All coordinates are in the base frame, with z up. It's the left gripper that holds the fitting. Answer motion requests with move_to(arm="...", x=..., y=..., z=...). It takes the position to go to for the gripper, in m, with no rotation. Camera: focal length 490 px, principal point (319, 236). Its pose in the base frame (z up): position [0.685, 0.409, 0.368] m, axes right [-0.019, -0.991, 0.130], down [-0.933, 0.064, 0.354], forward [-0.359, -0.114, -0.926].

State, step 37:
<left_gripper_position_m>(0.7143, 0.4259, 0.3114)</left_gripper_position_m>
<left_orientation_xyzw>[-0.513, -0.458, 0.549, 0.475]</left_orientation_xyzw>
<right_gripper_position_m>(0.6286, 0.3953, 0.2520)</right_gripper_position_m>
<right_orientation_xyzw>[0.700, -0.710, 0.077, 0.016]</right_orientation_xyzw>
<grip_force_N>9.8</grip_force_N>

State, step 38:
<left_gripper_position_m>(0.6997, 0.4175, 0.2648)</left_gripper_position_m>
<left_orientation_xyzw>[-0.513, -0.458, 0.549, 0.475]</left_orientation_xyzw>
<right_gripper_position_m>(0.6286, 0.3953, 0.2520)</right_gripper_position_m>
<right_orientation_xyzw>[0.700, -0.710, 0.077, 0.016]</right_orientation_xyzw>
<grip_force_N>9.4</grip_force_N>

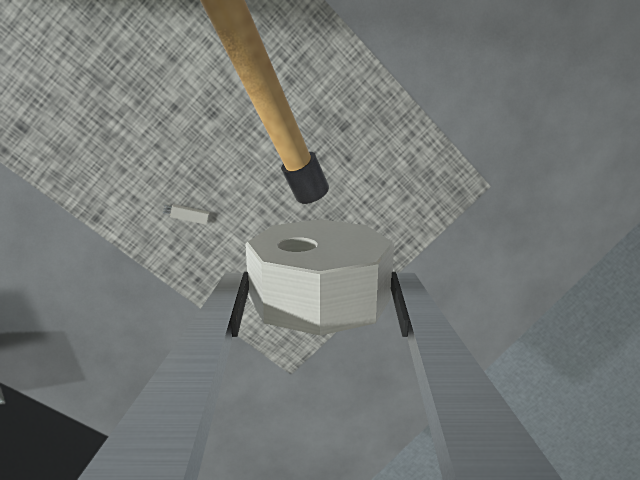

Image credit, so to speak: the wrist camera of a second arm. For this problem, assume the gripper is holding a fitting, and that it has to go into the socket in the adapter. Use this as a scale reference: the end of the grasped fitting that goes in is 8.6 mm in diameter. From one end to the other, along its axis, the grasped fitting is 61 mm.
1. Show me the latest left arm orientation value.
[-0.513, -0.458, 0.549, 0.475]
